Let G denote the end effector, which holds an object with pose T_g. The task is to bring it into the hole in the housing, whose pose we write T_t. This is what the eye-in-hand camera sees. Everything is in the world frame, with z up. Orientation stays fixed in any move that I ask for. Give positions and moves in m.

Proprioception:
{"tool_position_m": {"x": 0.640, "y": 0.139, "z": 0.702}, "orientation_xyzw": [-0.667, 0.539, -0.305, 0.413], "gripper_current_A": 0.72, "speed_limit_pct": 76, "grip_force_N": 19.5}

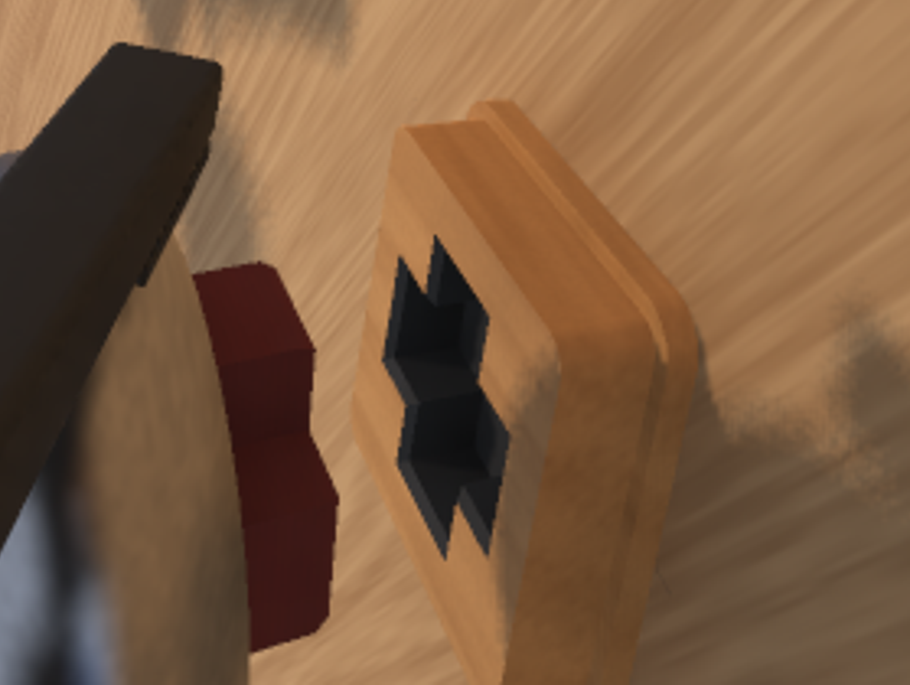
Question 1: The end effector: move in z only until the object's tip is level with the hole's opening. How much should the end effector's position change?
{"x": 0.000, "y": 0.000, "z": -0.025}

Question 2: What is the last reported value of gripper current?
0.72 A

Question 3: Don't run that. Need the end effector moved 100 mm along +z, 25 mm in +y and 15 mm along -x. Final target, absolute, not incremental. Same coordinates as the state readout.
{"x": 0.625, "y": 0.164, "z": 0.802}
